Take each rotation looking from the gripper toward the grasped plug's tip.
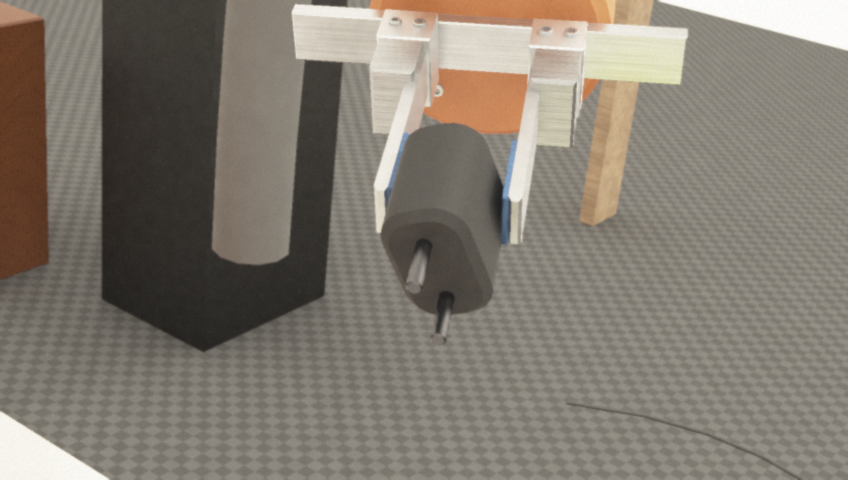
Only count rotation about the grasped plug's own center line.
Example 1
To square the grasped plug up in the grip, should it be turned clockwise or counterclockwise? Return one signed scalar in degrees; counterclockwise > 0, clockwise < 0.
17
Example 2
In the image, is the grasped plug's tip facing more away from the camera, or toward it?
toward
